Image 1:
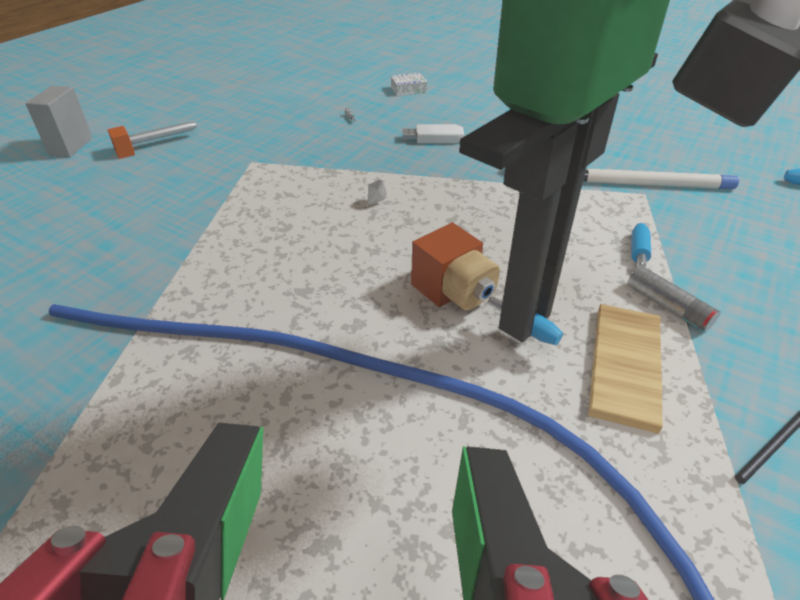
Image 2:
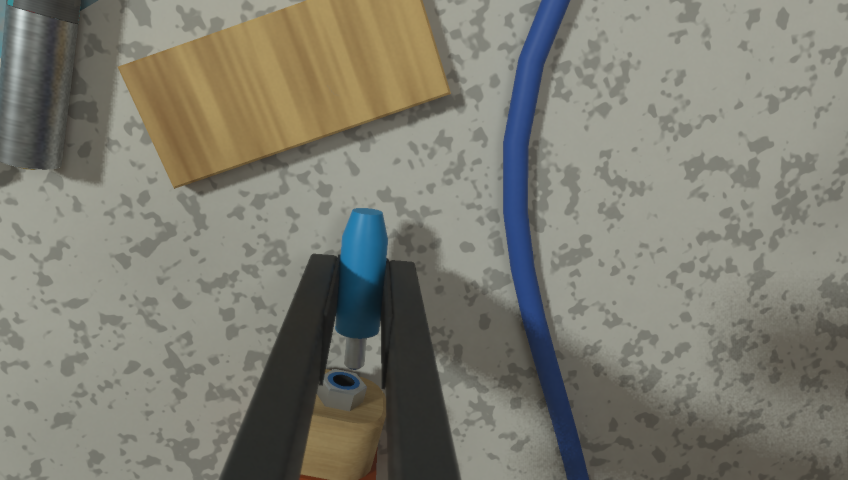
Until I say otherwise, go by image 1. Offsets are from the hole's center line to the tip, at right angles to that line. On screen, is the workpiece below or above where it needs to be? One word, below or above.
below
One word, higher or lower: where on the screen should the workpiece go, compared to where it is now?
higher
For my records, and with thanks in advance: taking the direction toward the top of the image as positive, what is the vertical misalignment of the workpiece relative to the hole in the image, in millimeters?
-2.9 mm
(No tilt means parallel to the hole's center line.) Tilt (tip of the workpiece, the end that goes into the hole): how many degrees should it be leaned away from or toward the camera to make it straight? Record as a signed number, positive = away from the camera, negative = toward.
6°
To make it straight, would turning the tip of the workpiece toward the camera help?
No
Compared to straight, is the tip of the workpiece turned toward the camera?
Yes
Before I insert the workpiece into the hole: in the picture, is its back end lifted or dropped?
Lifted
